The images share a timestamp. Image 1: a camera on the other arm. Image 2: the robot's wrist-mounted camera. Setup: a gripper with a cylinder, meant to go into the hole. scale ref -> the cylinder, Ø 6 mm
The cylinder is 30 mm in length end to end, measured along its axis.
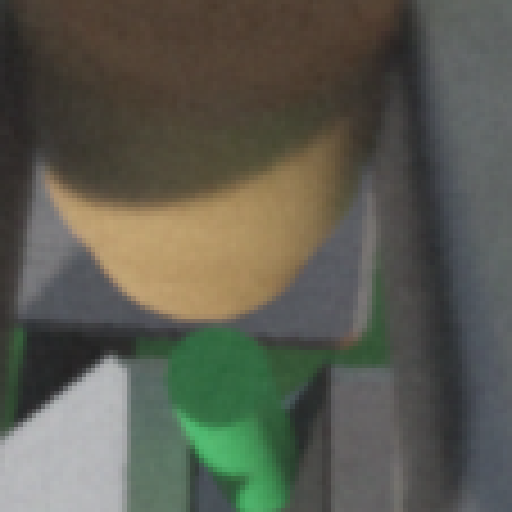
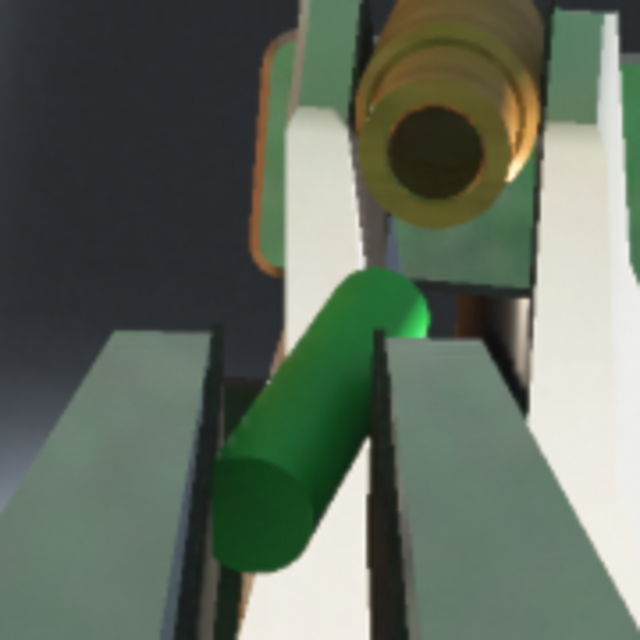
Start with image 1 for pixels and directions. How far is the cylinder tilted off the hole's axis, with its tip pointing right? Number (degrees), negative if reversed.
-6
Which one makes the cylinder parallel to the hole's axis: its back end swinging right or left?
Left
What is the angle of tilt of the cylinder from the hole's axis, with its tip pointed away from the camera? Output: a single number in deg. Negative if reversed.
0
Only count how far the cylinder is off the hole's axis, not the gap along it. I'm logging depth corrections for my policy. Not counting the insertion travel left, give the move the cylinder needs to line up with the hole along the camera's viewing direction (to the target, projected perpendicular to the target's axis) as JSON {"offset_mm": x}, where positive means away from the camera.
{"offset_mm": 1.2}
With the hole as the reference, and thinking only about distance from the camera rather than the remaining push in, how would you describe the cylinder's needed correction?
Further from the camera
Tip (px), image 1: (217, 377)
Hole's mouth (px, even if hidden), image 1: (203, 205)
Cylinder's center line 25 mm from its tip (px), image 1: (253, 457)
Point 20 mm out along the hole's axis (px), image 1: (202, 307)
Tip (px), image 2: (378, 316)
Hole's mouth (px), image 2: (435, 154)
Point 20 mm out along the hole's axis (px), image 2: (411, 237)
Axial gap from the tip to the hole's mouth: 32.1 mm
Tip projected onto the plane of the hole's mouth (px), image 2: (421, 169)
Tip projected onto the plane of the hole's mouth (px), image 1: (223, 229)
